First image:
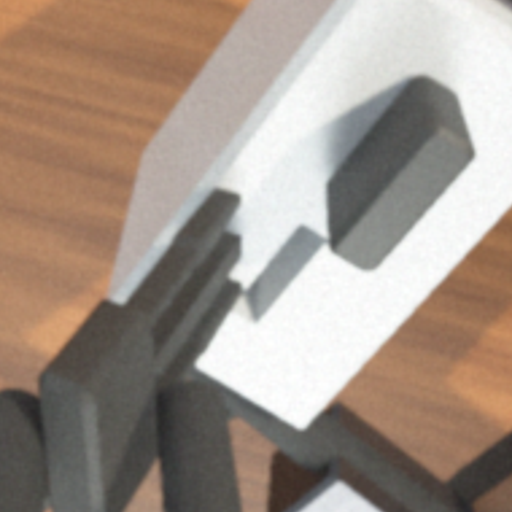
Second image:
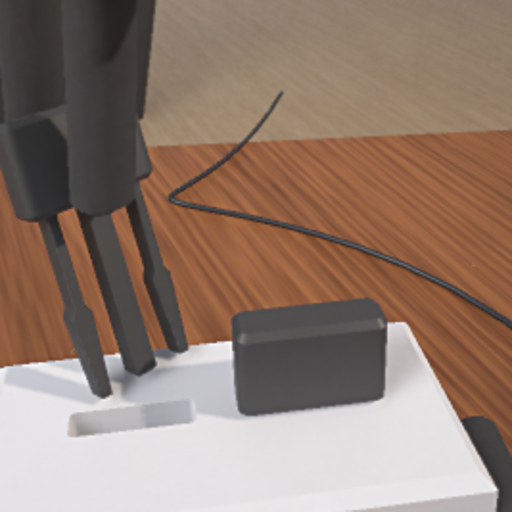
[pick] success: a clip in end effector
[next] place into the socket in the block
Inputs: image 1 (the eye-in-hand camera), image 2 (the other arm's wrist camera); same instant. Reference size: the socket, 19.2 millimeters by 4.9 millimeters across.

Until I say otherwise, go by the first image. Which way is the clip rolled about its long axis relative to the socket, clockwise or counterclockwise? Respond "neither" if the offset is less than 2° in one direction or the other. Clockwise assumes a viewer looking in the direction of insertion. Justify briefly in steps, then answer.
Across its leading end, its midline runs from [215, 236] to [243, 243]
Matched to the socket, that would run from [217, 230] to [241, 250]
So it's rolled about 33° counterclockwise
Final answer: counterclockwise

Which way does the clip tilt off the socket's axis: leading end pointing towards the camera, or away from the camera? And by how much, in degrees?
towards, 2°

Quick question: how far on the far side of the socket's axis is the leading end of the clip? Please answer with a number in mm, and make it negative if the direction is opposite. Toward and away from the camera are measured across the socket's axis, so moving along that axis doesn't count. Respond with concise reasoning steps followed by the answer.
The first image: leading end at [229, 240], socket at [277, 275]
The second image: leading end at [141, 370], socket at [132, 417]
Let g be the gap along the axis, d the offset away from the first image's camera, and s the offset to the right in the first image
s ≈ -7.1 mm
In the first image it looks -4.4 mm out along the axis: 0.6 g + 0.8 d + 0.03 s = -4.4
In the second image it looks 6.8 mm out along the axis: 0.73 g - 0.29 d - 0.62 s = 6.8
Solving: g = 0.9 mm, d = -5.9 mm
Final answer: -5.9

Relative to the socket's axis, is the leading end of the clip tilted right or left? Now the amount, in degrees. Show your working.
Leading end at [229, 240]
30 mm back along its center line: [131, 378]
If it were straight, that would be at [215, 394]
The difference has a component of 86.3 px left
At about 8.51 px/mm, that's 86.3 / 8.51 = 10.1 mm
Its tail end leans asin(10.1 / 30) = 20° that way, so its leading end points right
Final answer: right, 20°
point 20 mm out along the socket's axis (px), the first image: [275, 375]
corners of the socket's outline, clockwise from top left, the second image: [69, 413], [194, 398], [196, 422], [66, 438]
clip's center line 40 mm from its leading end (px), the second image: [69, 135]
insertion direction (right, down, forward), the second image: [0.05, 0.93, 0.37]
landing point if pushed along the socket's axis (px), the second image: [142, 375]
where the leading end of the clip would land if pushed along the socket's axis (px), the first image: [229, 236]

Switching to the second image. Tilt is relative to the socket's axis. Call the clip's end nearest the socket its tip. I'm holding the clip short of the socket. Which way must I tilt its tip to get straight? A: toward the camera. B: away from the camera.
B
